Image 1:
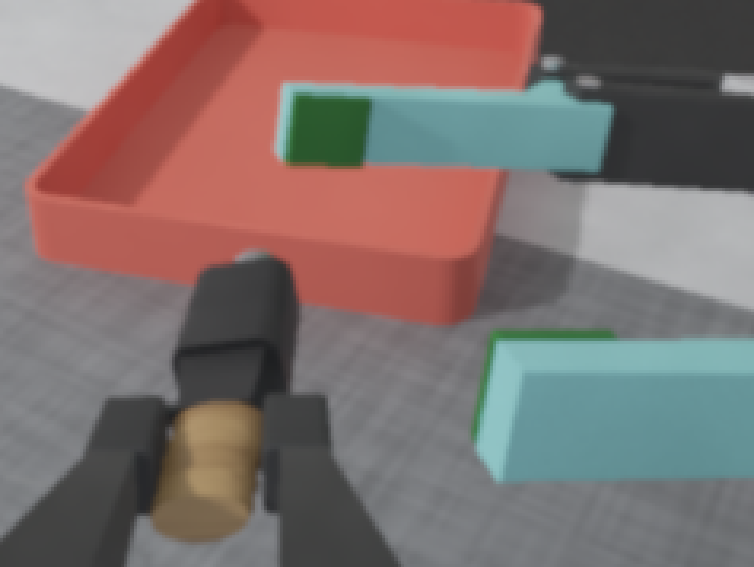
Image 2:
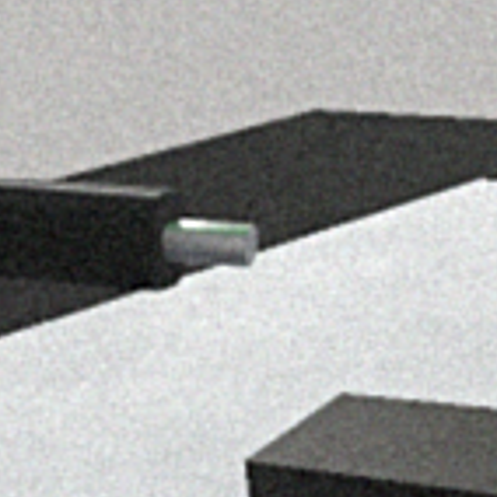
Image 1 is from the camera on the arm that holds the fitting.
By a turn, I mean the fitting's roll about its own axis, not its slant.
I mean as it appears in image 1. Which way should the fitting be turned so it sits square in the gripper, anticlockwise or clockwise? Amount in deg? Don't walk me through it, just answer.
11° clockwise
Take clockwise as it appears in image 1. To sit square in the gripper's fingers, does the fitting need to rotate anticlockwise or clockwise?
clockwise
